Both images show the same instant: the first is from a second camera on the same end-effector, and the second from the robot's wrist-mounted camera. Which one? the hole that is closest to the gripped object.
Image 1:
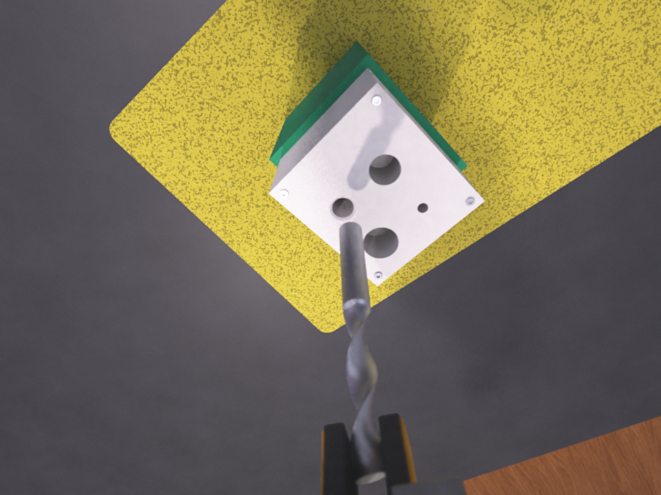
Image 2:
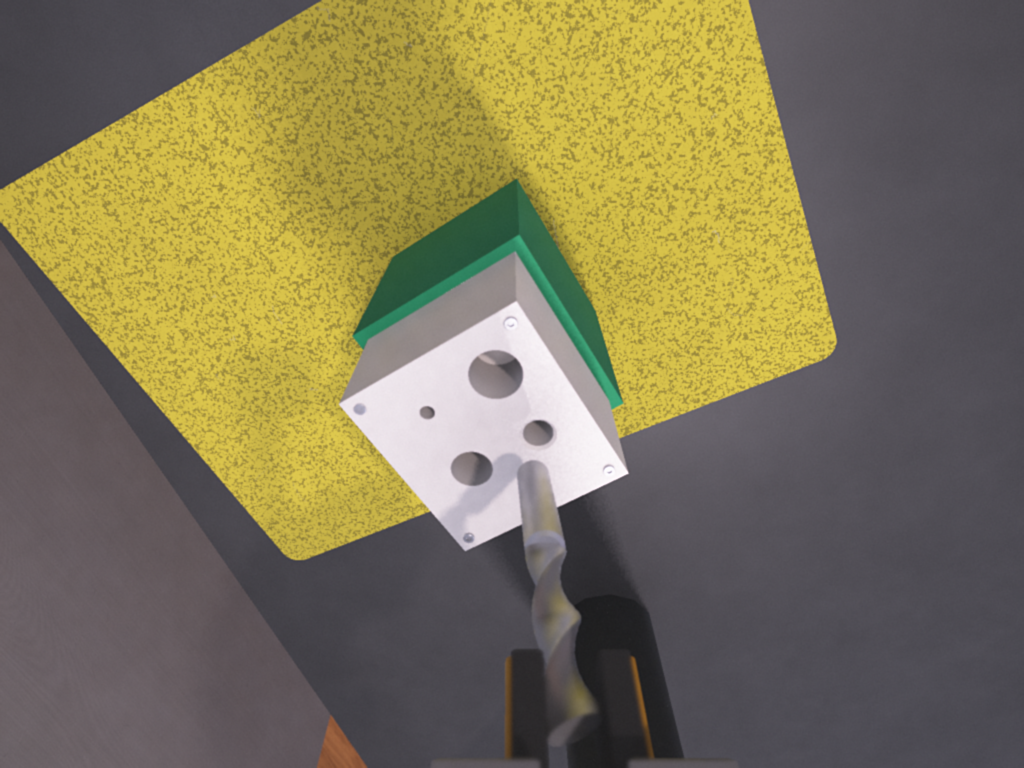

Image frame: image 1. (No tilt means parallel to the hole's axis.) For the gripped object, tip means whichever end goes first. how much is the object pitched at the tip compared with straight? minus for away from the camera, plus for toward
+12.3°
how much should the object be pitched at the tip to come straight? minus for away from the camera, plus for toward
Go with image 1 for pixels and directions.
-12.3°
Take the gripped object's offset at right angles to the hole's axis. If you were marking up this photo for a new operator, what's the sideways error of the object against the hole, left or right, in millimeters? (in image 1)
Right, 3 mm
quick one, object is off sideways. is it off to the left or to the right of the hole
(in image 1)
to the right
